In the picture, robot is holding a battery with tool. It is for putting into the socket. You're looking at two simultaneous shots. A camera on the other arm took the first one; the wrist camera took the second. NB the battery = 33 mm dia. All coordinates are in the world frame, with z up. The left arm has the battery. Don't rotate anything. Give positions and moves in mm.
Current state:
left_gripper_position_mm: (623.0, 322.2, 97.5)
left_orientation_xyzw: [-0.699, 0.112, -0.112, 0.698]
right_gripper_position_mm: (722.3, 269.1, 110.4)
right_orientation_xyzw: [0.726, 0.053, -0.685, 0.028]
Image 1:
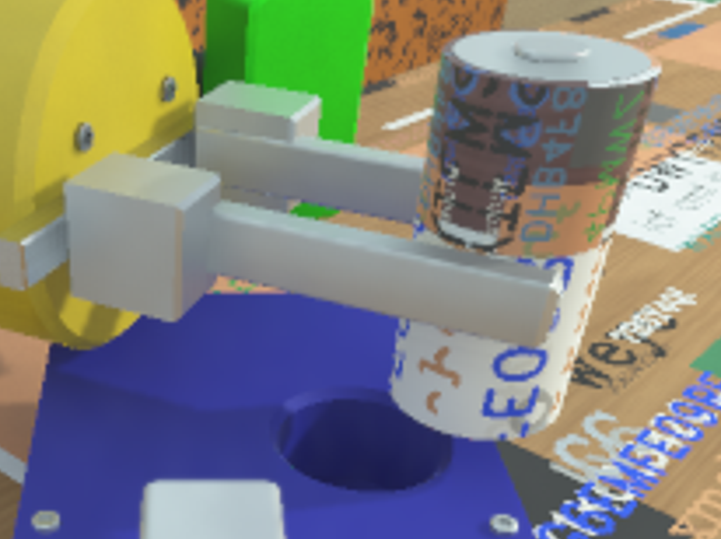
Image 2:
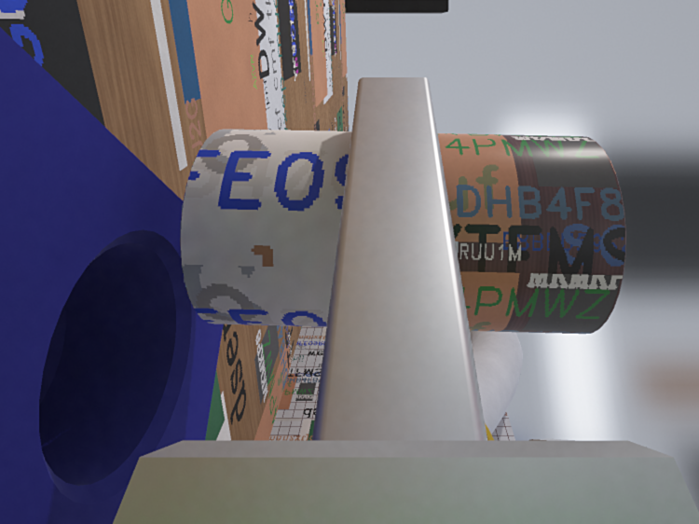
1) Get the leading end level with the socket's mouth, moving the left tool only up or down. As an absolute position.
(623.0, 322.2, 87.3)
